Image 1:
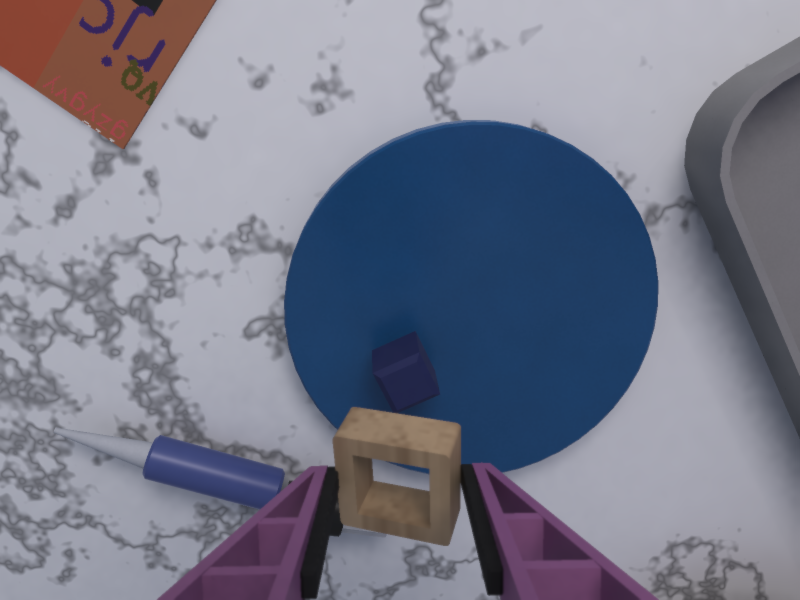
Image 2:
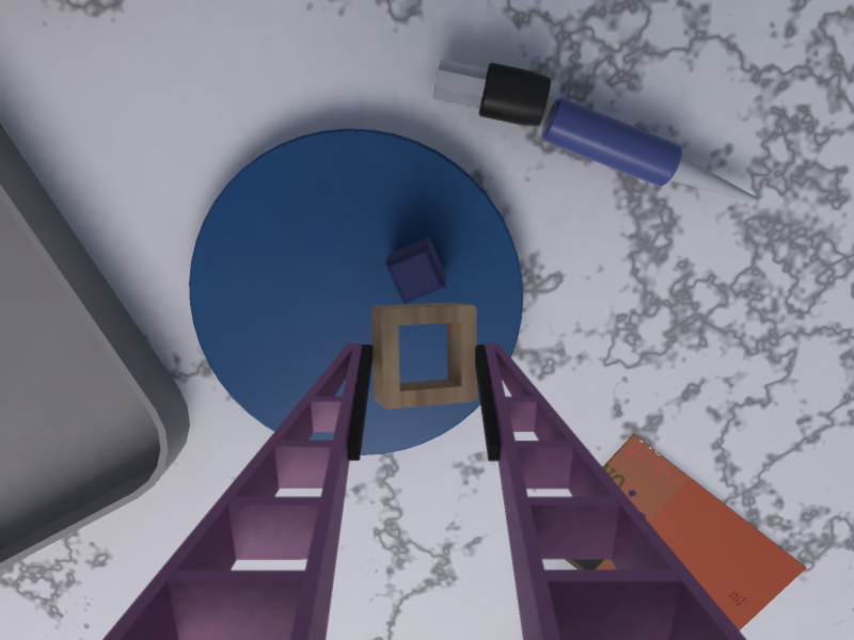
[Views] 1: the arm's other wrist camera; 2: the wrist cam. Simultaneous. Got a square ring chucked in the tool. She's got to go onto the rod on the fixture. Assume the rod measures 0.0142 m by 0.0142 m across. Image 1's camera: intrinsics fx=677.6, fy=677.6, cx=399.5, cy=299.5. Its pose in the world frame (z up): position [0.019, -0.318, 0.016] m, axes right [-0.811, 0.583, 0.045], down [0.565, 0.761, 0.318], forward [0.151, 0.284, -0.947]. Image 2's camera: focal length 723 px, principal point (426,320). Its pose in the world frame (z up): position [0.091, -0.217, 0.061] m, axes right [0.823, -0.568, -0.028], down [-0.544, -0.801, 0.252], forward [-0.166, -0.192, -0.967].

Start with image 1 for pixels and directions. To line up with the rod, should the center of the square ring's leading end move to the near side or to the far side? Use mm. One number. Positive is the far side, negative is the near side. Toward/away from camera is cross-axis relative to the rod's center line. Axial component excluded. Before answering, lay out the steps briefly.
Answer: Leading end at (406,458), rod at (406,386)
Gap along the axis ≈ 50.0 mm
Pushed straight on, it lands at (396,358)
Its miss has a component of 28.5 px to the near side
Scale that way ≈ 3.36 px/mm
Offset = 28.5 / 3.36 = 8.5 mm
Final answer: 8.5
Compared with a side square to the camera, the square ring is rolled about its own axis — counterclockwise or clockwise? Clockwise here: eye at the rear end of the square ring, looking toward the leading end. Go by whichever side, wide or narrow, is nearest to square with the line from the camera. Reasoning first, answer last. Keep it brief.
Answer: Across its leading end, its midline runs from (354,449) to (461,468)
Square to the camera, that would run from (355,435) to (457,482)
So it's rolled about 20° counterclockwise
Final answer: Counterclockwise
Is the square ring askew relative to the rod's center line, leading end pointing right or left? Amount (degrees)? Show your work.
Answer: Leading end at (406,458)
10 mm back along its center line: (391,493)
If it were straight, that would be at (409,488)
The difference has a component of 18.6 px left
At about 5.35 px/mm, that's 18.6 / 5.35 = 3.5 mm
Its rear end leans asin(3.5 / 10) = 20° that way, so its leading end points right
Final answer: 20 degrees right
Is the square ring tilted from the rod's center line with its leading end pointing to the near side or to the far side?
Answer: Near side
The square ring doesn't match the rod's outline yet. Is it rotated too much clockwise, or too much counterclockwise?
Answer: It's rotated too much clockwise.
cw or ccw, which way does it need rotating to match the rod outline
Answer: ccw
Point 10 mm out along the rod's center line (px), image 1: (409,403)
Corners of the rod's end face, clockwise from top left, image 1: (380,378), (416,361), (433,394), (397,410)
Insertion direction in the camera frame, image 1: [-0.05, -0.32, 0.95]
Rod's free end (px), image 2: (415,275)
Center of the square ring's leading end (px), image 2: (417,350)
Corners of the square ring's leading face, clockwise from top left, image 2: (370,305), (461,301), (462,393), (373,400)
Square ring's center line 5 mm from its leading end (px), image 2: (424,353)
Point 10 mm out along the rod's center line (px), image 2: (413,282)
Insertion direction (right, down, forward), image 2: [0.03, -0.25, 0.97]
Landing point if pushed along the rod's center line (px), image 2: (424,302)
